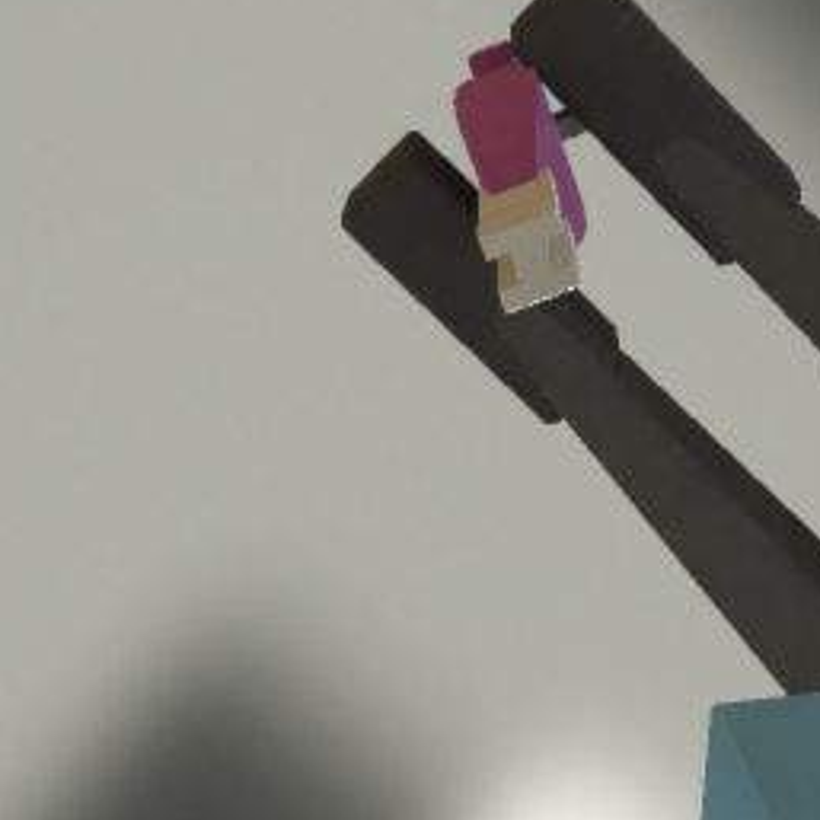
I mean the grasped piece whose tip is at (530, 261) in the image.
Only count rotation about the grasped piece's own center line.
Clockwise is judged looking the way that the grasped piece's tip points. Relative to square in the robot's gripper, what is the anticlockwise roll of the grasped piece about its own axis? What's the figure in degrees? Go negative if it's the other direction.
24
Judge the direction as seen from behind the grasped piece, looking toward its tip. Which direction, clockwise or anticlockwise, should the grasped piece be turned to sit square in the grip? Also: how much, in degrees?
24° clockwise
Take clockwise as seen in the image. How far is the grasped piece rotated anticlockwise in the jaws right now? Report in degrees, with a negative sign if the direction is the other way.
-24
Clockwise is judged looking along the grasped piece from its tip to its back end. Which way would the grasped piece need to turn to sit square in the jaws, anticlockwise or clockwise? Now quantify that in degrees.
24° anticlockwise
